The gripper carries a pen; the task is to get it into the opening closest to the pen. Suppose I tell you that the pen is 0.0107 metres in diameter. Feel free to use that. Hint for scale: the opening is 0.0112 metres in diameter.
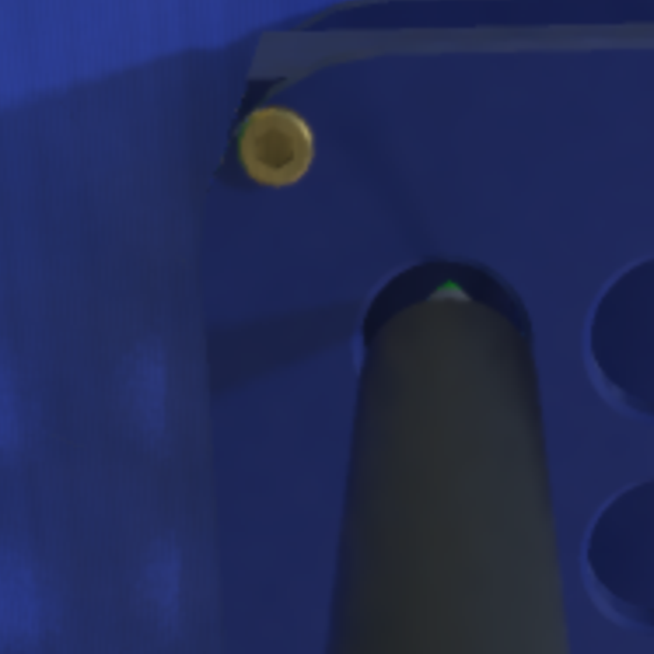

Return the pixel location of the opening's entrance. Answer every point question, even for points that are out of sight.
(442, 345)
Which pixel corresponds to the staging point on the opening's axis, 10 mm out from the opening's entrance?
(443, 389)
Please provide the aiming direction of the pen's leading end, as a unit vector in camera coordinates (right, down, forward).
[0.01, -0.47, 0.88]
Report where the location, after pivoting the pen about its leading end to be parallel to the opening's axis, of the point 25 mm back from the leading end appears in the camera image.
(452, 403)
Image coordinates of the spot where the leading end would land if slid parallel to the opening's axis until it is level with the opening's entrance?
(449, 289)
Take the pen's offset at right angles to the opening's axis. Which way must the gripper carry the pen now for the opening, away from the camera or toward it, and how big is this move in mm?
Away from the camera, 3.8 mm.
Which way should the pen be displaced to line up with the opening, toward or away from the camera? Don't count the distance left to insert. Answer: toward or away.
away
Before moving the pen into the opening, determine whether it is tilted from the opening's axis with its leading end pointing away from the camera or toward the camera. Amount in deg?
1 degree away
